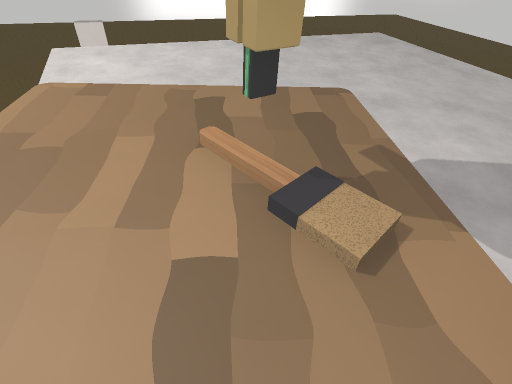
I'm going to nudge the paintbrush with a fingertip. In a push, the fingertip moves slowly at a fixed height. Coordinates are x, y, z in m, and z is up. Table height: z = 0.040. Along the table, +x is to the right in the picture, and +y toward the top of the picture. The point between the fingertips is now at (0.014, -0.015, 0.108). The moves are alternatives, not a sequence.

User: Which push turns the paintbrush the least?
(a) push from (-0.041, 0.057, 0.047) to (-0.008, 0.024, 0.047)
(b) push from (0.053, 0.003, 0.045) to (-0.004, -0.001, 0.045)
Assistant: (a)
